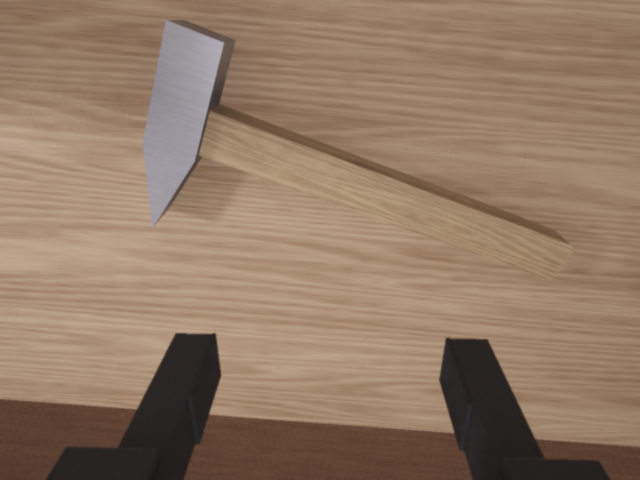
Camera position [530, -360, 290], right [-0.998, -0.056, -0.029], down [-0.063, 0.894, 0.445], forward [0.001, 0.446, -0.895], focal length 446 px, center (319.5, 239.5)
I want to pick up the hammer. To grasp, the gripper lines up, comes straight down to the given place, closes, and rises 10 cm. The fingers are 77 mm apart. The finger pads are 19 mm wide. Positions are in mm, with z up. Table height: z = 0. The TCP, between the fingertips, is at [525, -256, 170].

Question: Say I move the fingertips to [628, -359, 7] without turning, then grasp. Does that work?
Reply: No.

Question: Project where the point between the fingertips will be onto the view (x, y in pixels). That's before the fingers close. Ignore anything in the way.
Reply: [163, 9]

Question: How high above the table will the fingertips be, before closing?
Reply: 7 mm

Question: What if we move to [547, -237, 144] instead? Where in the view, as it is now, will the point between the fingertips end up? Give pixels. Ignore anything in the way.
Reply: [272, 346]

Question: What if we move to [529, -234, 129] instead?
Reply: [318, 332]
